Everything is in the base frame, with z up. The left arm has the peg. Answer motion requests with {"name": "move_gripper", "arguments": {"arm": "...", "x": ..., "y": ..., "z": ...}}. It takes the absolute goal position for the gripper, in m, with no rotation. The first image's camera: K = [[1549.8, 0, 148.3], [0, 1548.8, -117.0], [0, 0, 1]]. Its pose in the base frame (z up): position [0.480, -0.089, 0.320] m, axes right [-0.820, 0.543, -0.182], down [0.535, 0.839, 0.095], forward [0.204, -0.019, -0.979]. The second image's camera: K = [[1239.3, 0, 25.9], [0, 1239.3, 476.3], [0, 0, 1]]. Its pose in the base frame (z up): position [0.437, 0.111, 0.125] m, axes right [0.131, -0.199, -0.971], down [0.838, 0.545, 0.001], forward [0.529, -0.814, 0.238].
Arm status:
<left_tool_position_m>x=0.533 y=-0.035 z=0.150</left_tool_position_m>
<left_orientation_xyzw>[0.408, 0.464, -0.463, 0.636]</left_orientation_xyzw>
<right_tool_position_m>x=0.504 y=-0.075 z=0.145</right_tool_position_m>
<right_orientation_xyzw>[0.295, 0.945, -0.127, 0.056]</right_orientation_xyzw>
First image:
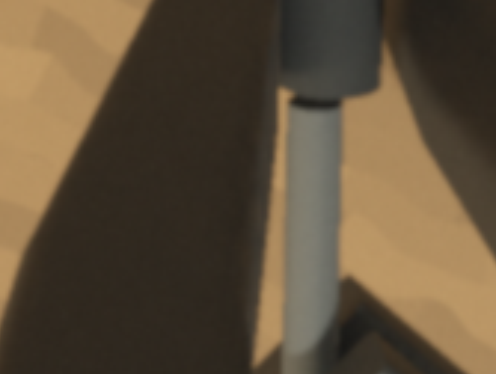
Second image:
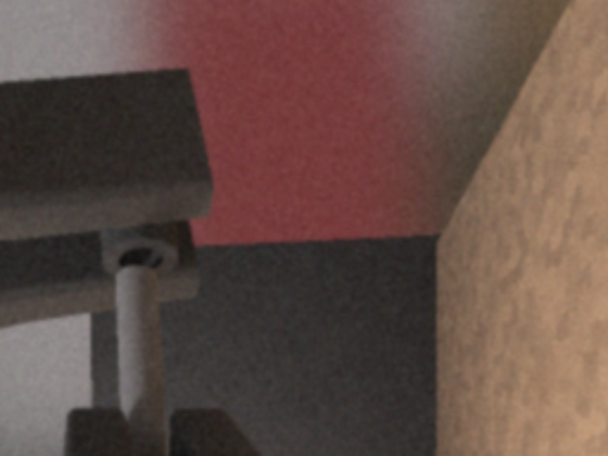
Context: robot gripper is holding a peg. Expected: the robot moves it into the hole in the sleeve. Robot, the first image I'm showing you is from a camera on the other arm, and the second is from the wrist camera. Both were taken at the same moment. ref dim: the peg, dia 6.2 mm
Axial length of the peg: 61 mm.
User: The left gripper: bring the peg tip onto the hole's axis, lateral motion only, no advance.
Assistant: {"name": "move_gripper", "arguments": {"arm": "left", "x": 0.532, "y": -0.034, "z": 0.149}}
